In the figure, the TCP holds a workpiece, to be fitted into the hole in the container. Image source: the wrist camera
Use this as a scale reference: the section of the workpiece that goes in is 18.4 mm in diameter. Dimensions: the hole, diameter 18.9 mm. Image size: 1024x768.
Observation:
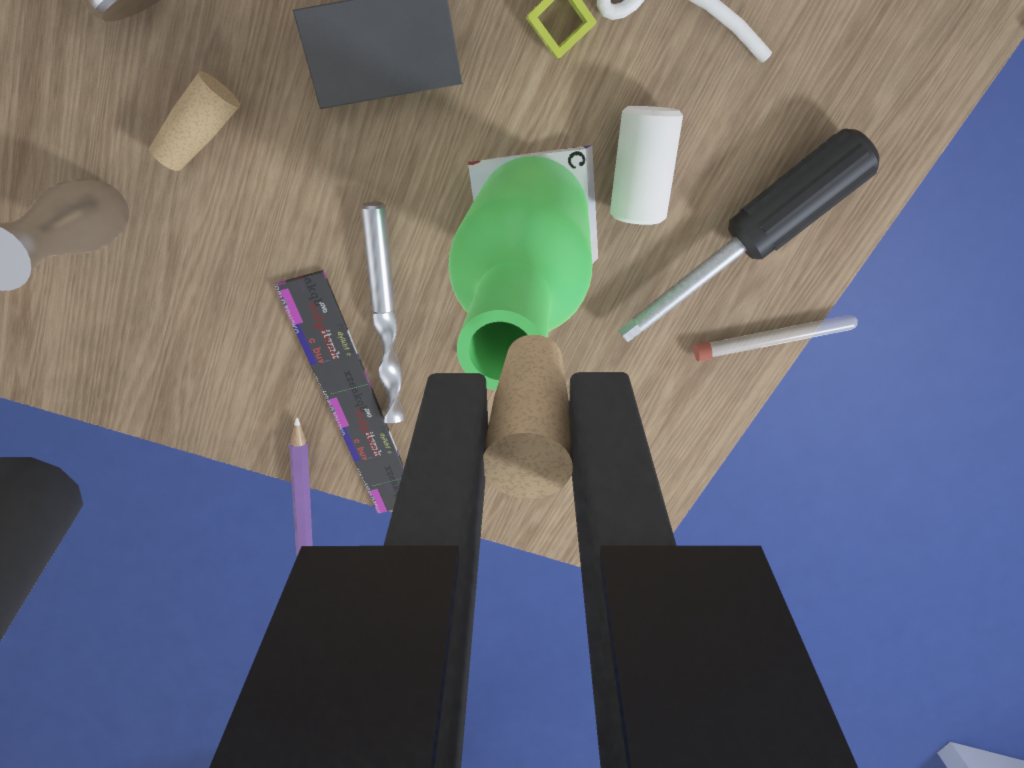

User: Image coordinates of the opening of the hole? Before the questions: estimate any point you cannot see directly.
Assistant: (501, 351)

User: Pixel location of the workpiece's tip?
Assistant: (534, 357)

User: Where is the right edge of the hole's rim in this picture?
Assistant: (533, 357)

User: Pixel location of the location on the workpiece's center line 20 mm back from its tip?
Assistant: (531, 405)

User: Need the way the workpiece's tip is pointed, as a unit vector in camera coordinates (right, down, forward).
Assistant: [0.07, -0.60, 0.80]

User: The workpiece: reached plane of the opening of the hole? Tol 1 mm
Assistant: No

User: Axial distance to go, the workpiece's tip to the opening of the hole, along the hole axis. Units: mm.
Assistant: 12 mm

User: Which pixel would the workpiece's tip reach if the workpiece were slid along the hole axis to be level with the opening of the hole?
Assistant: (536, 337)

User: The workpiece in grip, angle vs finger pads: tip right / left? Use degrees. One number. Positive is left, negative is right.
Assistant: -3

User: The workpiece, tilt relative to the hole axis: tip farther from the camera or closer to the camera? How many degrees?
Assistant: 8° closer

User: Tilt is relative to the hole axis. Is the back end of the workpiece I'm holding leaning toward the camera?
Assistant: No.

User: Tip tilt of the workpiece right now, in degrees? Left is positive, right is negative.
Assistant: +2°

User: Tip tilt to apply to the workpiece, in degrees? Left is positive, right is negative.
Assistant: -2°

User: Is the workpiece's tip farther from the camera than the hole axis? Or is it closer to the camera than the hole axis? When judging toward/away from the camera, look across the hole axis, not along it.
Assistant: Closer
